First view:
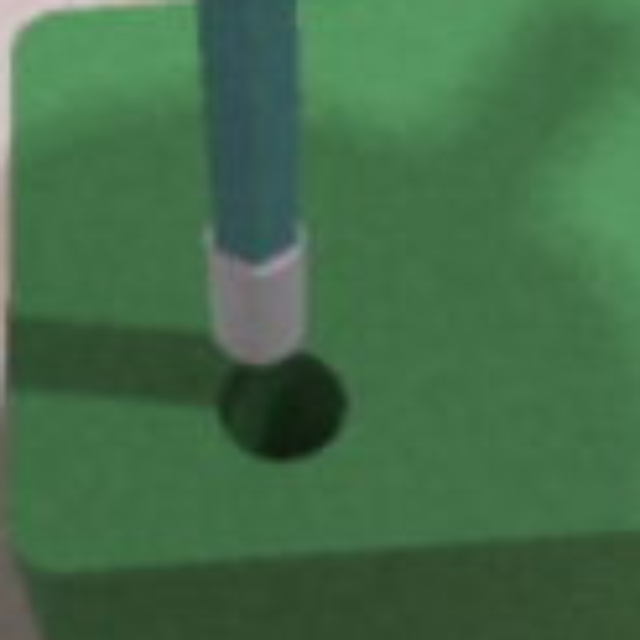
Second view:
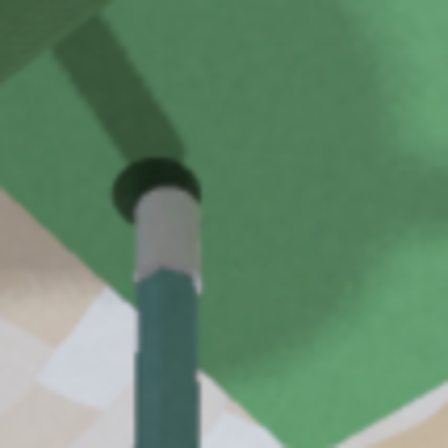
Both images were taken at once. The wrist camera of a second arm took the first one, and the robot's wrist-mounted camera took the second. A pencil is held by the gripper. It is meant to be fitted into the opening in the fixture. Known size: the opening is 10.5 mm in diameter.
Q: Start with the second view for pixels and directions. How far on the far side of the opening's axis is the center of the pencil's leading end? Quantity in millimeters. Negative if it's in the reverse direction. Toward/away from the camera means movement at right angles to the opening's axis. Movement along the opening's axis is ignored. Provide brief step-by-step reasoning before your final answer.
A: The second view: leading end at (167, 207), opening at (156, 194)
The first view: leading end at (258, 331), opening at (282, 404)
Let g be the gap along the axis, d the offset away from the second view's camera, and s the offset to the right in the second view
s ≈ 1.3 mm
In the second view it looks 1.5 mm out along the axis: 0.58 g + 0.82 d = 1.5
In the first view it looks 5.7 mm out along the axis: 0.51 g - 0.52 d + 0.68 s = 5.7
Solving: g = 6.6 mm, d = -2.8 mm
Answer: -2.8

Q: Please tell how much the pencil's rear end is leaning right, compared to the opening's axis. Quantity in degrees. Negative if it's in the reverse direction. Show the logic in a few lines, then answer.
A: Leading end at (167, 207)
30 mm back along its center line: (167, 391)
If it were straight, that would be at (172, 383)
The difference has a component of 4.9 px left
At about 10.04 px/mm, that's 4.9 / 10.04 = 0.5 mm
Its rear end leans asin(0.5 / 30) = 1° that way, so its leading end points right
Answer: -1

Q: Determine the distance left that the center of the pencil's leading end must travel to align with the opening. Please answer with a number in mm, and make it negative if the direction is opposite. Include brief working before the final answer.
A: Leading end at (167, 207), opening at (156, 194)
Gap along the axis ≈ 6.6 mm
Pushed straight in, it lands at (167, 174)
Its miss has a component of 11.0 px right
Scale that way ≈ 8.7 px/mm
Offset = 11.0 / 8.7 = 1.3 mm
Answer: 1.3
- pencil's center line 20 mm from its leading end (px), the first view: (252, 182)
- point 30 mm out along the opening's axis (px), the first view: (269, 175)
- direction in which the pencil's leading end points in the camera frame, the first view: [0.03, 0.56, 0.83]
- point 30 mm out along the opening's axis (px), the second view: (159, 362)
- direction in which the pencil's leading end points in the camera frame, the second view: [-0.02, -0.70, 0.71]
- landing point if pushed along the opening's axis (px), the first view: (262, 376)

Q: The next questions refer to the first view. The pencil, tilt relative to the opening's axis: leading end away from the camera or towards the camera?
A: away
